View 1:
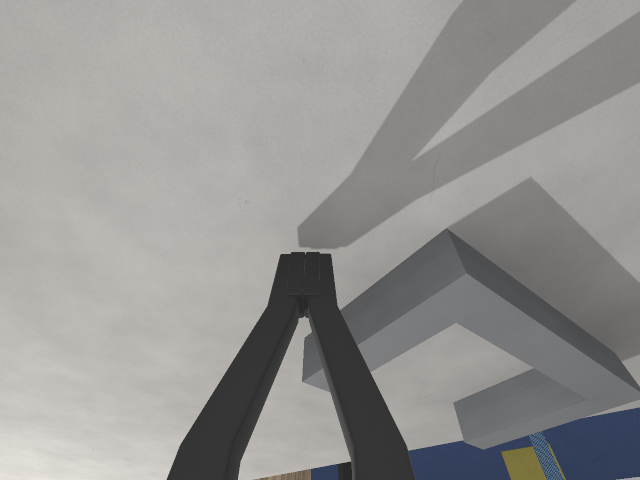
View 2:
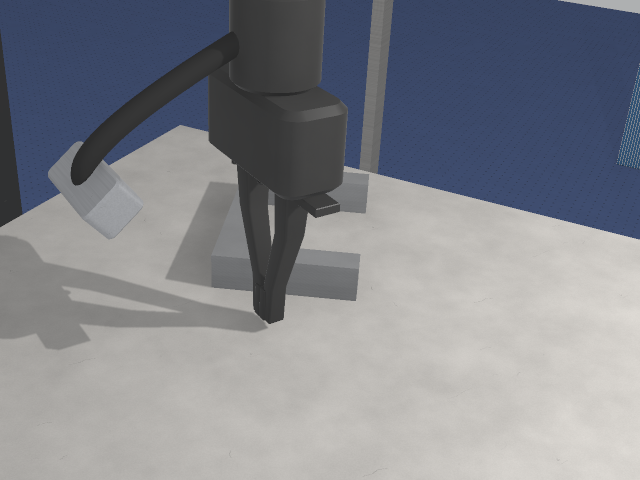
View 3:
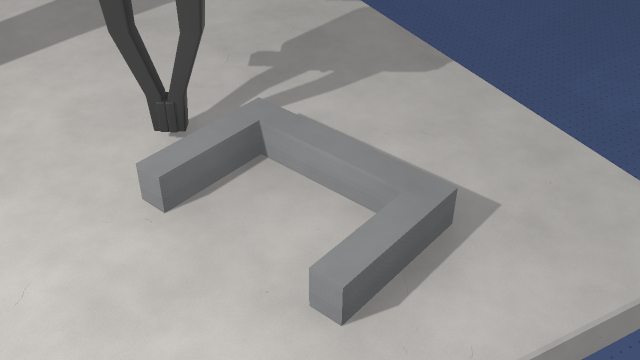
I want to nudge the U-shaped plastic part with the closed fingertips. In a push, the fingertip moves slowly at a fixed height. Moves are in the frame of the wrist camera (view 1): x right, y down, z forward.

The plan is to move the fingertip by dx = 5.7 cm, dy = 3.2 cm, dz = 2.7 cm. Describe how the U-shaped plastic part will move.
It slides along with almost no turn.
